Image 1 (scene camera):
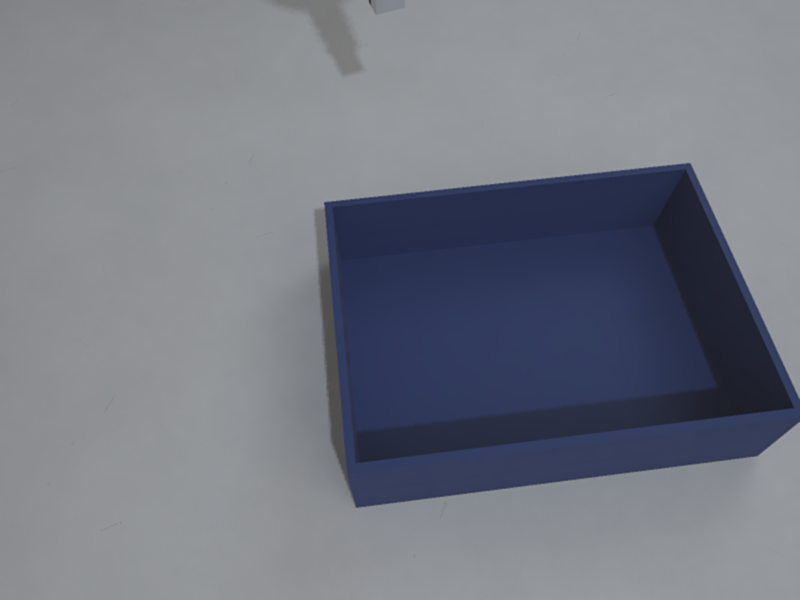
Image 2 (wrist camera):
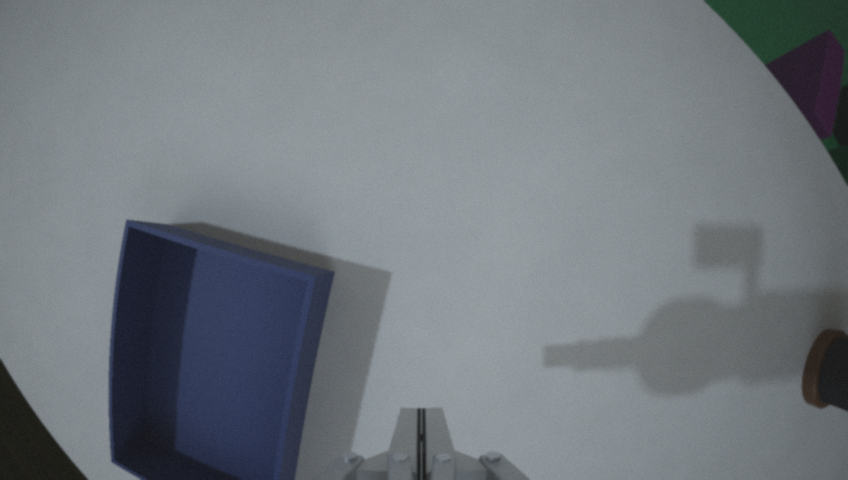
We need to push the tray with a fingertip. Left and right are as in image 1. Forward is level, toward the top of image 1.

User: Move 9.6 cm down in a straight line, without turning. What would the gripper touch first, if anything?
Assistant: Nothing
